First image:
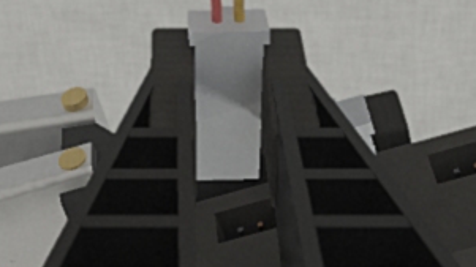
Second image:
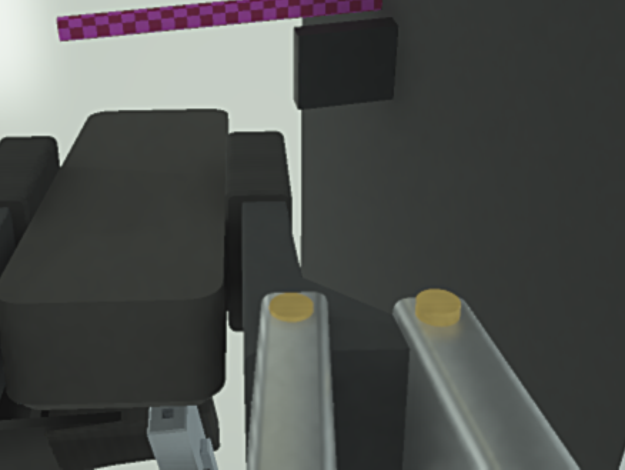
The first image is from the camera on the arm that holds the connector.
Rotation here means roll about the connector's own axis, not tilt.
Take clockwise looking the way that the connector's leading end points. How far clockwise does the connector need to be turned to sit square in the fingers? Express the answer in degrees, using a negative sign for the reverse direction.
2
